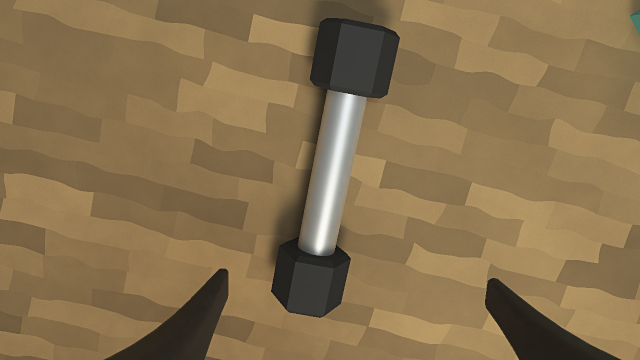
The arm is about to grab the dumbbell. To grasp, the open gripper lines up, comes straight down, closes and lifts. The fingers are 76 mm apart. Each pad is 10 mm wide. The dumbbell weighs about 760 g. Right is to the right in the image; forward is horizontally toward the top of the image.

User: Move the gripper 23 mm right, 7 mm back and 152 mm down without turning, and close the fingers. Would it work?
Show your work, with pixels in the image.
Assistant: Open fingertips: (315, 180) and (440, 184)
Their height above the table: 25 mm
Way in: a finger hits the dumbbell at (314, 186).
Answer: No
